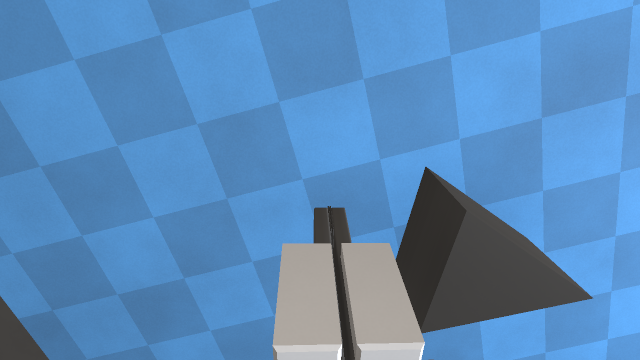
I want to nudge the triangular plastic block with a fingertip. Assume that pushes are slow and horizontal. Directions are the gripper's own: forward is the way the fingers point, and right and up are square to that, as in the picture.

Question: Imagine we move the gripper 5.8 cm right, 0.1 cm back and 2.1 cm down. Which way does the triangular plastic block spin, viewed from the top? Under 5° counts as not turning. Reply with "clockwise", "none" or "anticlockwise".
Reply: anticlockwise

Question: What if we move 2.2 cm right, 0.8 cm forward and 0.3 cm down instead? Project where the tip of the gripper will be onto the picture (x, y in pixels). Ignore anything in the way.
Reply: (374, 222)

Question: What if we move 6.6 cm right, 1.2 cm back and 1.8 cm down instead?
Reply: (480, 275)
